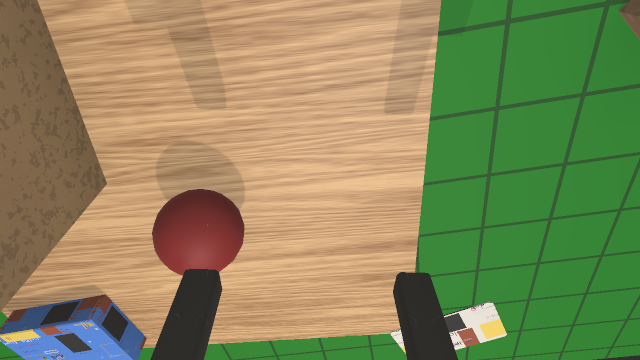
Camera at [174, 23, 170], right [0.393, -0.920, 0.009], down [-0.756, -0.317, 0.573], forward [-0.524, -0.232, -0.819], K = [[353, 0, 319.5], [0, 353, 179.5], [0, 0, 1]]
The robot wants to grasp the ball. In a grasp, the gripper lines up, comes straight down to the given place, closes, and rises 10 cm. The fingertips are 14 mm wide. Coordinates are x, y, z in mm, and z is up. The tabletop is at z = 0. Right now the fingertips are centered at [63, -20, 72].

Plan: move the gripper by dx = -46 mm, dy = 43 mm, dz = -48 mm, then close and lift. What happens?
It's held firmly, and lifts cleanly.

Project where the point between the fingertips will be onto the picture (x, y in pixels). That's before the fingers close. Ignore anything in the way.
[210, 241]

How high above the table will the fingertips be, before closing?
24 mm

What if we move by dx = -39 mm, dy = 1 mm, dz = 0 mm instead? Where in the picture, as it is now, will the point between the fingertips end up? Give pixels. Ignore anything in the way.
[274, 328]

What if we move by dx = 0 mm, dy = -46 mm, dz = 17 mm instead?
[410, 340]

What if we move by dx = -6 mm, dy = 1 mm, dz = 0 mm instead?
[300, 287]

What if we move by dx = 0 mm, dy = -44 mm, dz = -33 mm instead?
[387, 250]
